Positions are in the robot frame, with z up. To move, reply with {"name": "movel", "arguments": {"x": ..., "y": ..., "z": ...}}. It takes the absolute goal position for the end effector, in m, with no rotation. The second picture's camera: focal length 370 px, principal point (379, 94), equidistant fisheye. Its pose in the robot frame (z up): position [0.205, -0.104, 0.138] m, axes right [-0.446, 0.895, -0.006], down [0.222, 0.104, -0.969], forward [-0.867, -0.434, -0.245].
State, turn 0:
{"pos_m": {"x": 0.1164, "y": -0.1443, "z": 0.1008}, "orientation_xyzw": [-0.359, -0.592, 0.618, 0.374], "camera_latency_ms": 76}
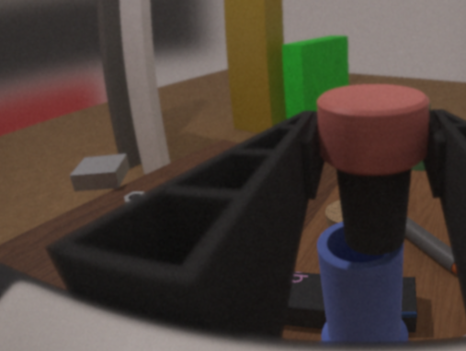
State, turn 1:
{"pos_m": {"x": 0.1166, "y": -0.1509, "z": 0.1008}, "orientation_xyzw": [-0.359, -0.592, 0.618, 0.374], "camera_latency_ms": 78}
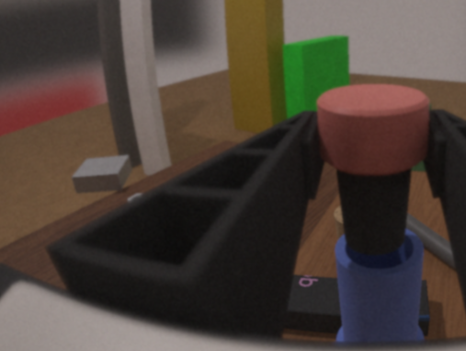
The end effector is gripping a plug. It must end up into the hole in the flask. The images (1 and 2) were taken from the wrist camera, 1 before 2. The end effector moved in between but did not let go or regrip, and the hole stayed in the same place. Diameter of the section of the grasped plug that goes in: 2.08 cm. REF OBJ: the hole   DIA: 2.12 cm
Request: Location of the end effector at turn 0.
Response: {"x": 0.1164, "y": -0.1443, "z": 0.1008}

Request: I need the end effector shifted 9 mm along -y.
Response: {"name": "movel", "arguments": {"x": 0.1166, "y": -0.1599, "z": 0.1008}}
